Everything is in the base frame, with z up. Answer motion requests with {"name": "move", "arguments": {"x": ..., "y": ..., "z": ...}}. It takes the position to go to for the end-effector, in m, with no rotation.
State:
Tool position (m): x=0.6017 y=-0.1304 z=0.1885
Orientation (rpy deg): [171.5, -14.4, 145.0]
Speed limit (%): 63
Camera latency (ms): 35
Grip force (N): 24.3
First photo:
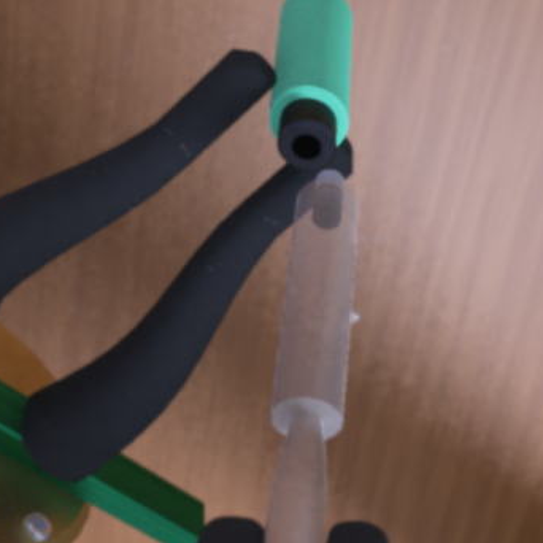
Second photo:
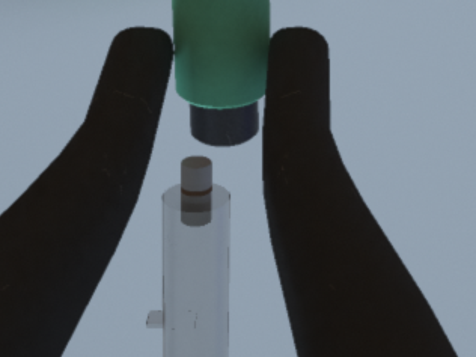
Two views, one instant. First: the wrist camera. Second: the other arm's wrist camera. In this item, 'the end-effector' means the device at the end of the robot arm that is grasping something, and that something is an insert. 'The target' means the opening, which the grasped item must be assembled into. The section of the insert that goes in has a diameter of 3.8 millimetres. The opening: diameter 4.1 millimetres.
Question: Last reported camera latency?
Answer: 35 ms
